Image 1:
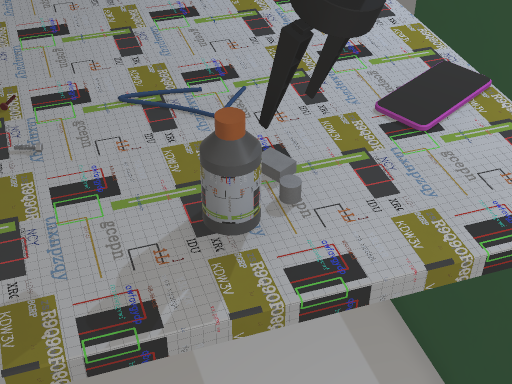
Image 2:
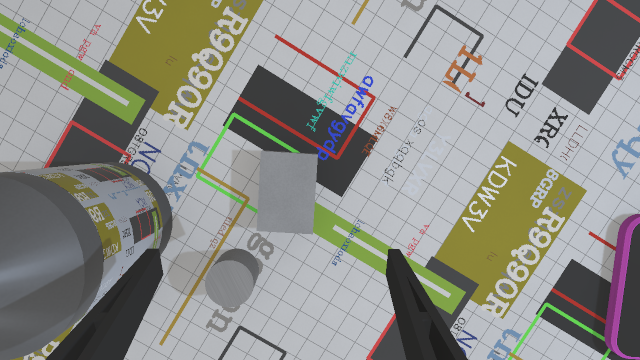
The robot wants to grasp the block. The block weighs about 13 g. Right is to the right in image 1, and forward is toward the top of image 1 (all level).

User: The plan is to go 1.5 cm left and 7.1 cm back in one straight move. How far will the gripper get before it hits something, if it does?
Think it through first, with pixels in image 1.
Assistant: Path of the gripper's tip: (287, 110) to (273, 151)
Height above the table: 8.2 cm to 8.2 cm
After 2.4 cm, a finger hits the bottle at (255, 138).
Answer: About 2.4 cm
